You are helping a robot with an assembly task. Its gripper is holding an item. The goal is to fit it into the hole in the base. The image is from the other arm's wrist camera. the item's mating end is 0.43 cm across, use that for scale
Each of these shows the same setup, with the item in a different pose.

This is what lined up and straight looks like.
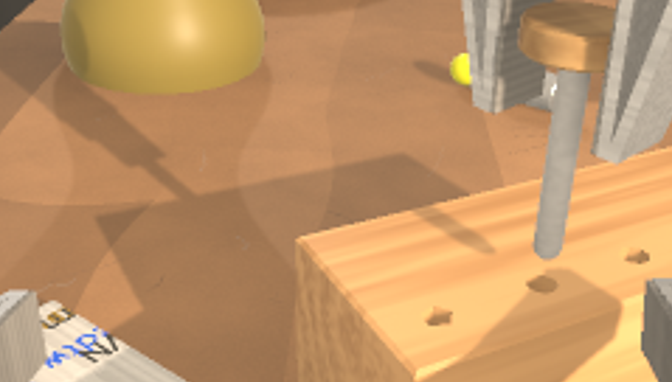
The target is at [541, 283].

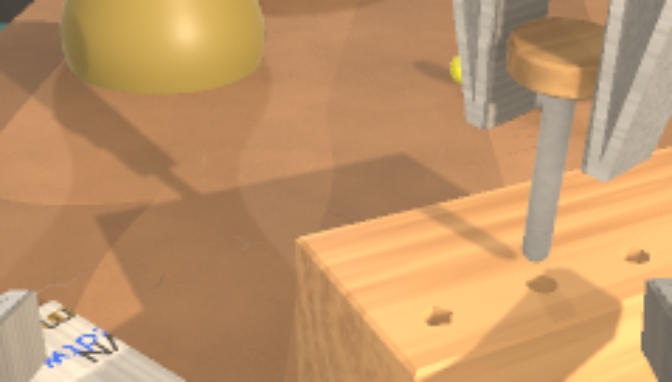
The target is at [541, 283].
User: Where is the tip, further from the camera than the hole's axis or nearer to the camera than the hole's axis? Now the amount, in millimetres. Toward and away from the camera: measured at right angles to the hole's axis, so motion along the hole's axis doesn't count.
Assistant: 3.6 mm further

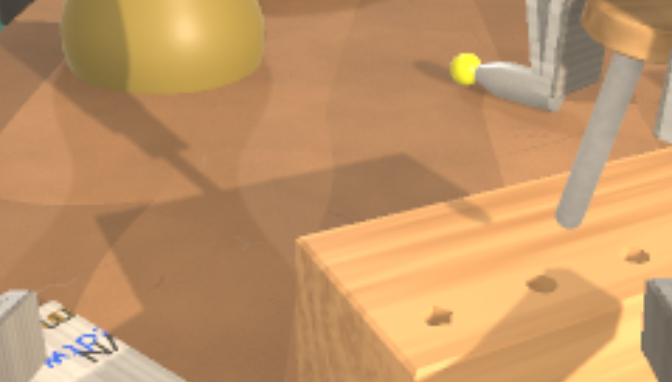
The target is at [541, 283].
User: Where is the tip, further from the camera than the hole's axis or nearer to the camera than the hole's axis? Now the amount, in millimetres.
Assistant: 6.1 mm further

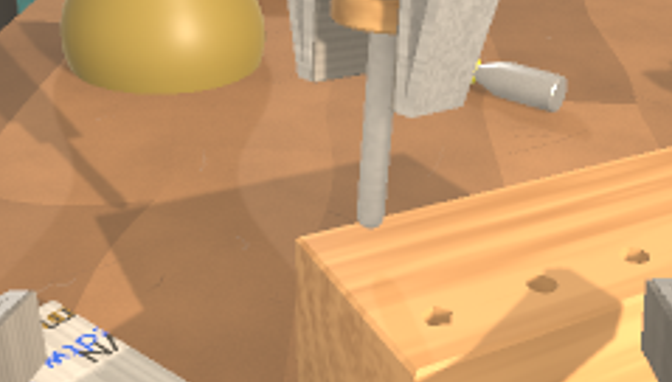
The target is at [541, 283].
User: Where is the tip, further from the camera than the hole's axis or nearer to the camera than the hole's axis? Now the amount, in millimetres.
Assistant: 5.5 mm further

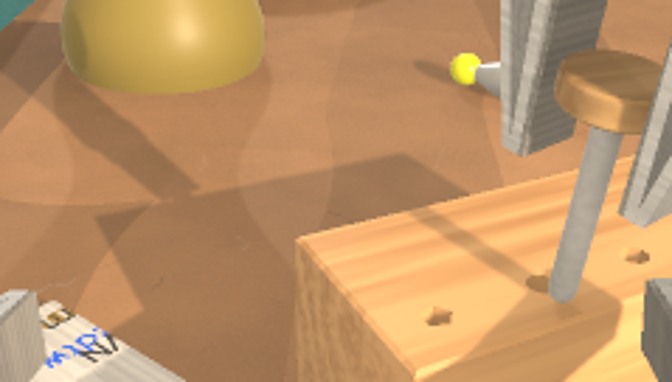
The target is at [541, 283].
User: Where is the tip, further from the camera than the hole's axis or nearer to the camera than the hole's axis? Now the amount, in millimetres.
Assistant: 3.6 mm nearer

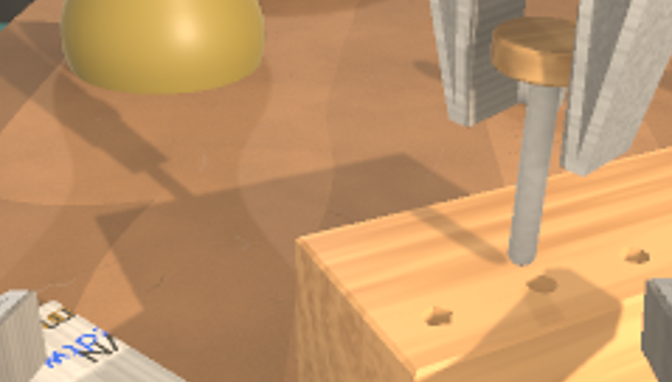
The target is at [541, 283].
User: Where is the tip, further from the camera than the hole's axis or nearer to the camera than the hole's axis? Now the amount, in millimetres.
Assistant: 2.3 mm further

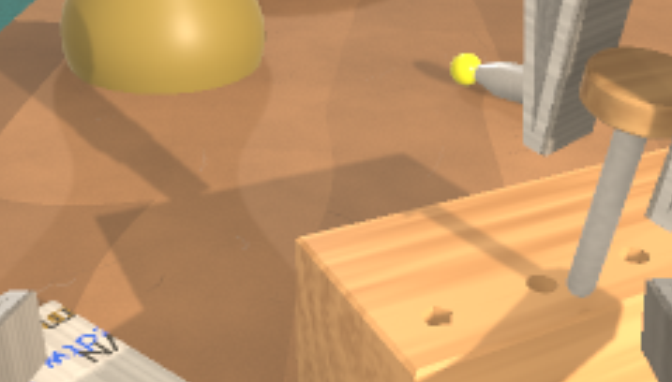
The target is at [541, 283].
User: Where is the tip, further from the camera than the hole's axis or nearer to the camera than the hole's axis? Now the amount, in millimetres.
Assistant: 2.5 mm nearer

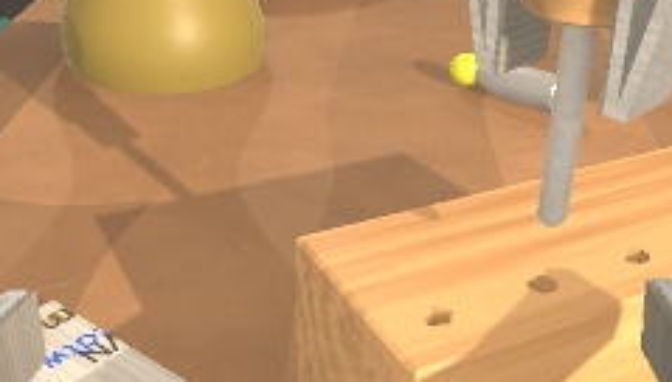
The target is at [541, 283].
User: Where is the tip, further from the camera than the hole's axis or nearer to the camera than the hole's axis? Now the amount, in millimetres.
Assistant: 0.2 mm nearer
